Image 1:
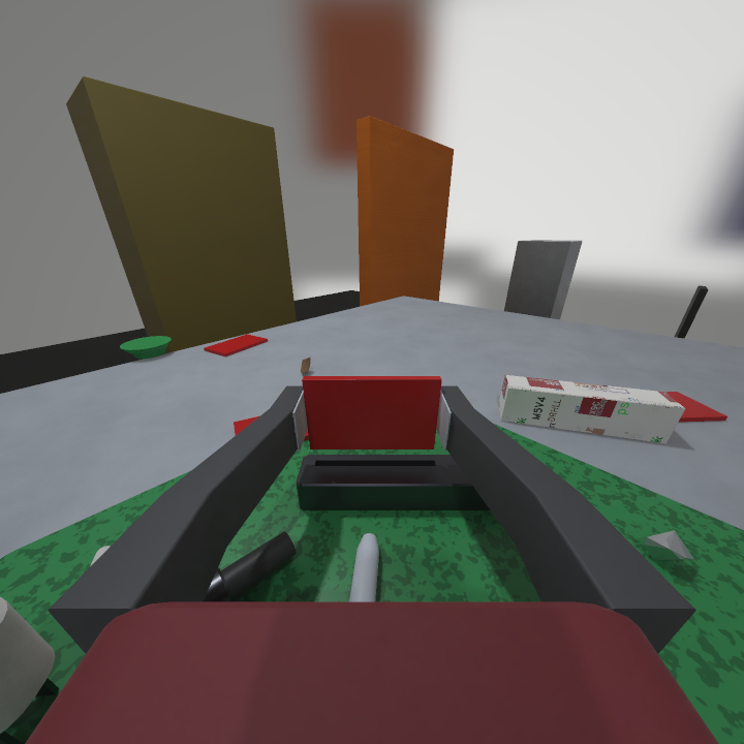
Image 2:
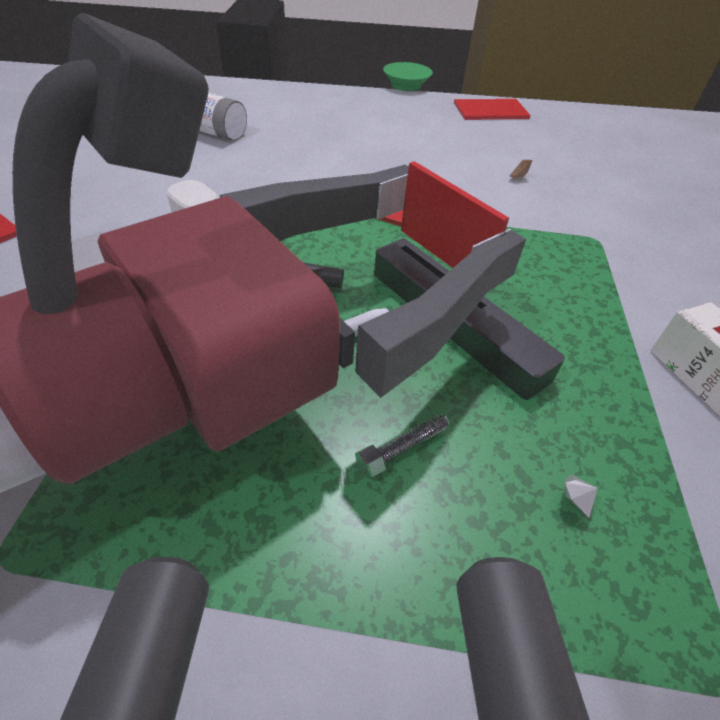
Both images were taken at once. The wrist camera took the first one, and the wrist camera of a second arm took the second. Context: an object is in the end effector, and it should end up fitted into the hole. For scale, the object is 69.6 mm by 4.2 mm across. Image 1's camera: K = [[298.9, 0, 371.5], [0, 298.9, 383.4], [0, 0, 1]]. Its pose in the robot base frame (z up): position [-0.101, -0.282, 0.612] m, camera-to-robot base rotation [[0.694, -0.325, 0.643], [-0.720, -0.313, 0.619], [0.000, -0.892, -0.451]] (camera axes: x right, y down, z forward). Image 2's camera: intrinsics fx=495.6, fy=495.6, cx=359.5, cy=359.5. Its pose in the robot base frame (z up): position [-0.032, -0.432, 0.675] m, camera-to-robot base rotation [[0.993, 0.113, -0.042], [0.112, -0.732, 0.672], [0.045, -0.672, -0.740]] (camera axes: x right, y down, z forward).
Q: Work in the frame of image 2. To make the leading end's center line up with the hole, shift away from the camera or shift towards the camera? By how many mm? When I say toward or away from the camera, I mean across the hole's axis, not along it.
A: 1.1 mm towards
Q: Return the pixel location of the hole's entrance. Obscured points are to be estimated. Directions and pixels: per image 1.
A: [375, 462]
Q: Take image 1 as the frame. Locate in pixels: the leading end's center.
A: [372, 447]
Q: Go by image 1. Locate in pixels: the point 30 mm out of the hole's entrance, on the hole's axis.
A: [375, 420]
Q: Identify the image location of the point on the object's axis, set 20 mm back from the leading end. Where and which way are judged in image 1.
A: [372, 417]
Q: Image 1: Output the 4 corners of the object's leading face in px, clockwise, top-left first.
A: [311, 445], [432, 444], [434, 449], [310, 449]
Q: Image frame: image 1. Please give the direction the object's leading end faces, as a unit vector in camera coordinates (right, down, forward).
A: [0.00, 0.89, 0.45]
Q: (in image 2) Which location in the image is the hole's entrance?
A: [441, 275]
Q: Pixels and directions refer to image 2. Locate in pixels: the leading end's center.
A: [441, 257]
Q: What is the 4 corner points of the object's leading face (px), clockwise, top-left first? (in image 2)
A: [400, 230], [405, 228], [488, 287], [483, 290]
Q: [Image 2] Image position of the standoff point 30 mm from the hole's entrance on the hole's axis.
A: [449, 232]
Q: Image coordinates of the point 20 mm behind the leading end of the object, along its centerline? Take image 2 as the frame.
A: [447, 228]
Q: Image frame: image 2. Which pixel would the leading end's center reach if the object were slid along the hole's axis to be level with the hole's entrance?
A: [438, 273]
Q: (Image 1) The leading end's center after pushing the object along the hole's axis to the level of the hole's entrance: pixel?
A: [372, 463]
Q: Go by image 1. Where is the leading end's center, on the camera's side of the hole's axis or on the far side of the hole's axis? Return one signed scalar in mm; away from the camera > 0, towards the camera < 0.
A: -0.2
